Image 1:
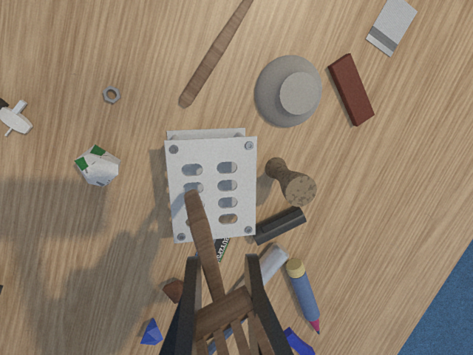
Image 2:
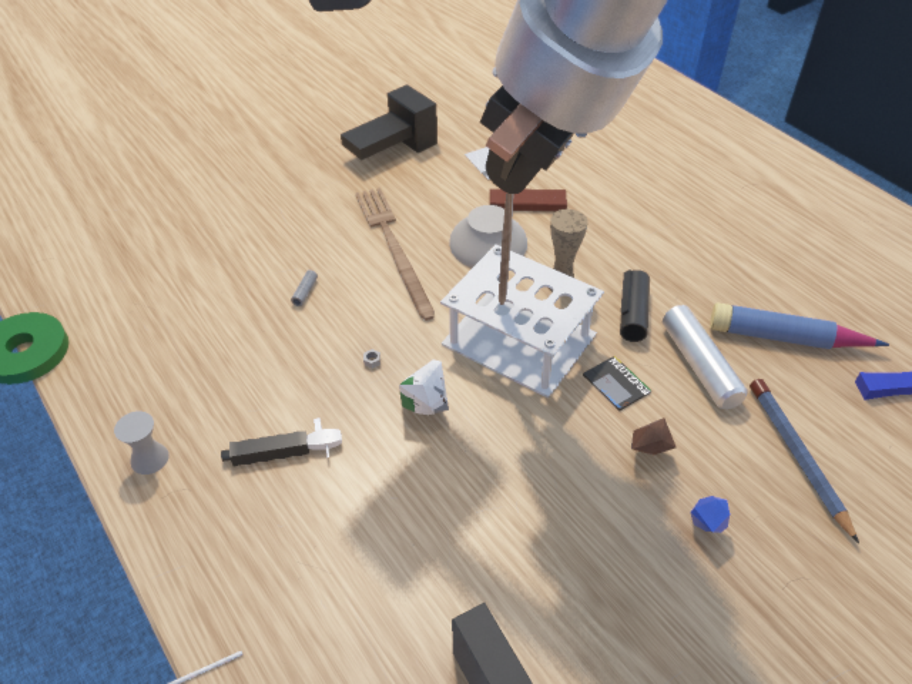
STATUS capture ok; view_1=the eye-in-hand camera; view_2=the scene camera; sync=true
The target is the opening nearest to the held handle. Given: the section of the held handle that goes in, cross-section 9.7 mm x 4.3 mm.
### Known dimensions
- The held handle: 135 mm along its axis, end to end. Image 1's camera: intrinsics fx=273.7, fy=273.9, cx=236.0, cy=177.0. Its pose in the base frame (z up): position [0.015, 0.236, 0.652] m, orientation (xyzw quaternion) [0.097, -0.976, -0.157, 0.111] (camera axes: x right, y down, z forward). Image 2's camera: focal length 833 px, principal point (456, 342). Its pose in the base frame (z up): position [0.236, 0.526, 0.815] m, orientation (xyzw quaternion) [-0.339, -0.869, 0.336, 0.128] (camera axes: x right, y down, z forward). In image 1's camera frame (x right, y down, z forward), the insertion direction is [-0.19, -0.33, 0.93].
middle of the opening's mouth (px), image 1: (193, 188)
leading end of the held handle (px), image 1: (190, 192)
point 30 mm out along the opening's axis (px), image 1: (195, 207)
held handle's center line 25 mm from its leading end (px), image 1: (194, 208)
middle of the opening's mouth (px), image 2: (504, 307)
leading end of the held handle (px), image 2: (502, 301)
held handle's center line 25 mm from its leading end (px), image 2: (504, 266)
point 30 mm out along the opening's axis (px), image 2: (506, 268)
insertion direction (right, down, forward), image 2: [0.01, 0.67, 0.74]
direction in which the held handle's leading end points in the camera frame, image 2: [-0.01, 0.72, 0.70]
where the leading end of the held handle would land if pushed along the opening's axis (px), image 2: (501, 309)
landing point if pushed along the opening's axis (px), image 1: (190, 188)

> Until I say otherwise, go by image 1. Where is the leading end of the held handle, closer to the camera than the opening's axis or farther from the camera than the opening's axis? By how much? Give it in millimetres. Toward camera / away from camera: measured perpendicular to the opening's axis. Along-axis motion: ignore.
0.1 mm closer

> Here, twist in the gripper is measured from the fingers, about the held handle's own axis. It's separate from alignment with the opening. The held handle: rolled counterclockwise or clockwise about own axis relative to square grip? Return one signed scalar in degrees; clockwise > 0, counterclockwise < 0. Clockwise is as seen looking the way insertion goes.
-23

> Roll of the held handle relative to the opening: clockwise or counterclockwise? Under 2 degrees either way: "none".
counterclockwise

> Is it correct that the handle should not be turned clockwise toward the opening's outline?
No

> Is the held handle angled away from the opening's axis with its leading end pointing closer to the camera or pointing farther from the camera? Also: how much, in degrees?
1 degree farther

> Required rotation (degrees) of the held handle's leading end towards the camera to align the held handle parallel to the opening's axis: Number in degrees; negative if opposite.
1

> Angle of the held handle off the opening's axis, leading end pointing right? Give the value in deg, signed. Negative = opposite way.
-4

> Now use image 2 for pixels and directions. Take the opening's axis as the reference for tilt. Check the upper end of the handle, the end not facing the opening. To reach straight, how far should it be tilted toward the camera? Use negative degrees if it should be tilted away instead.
4°
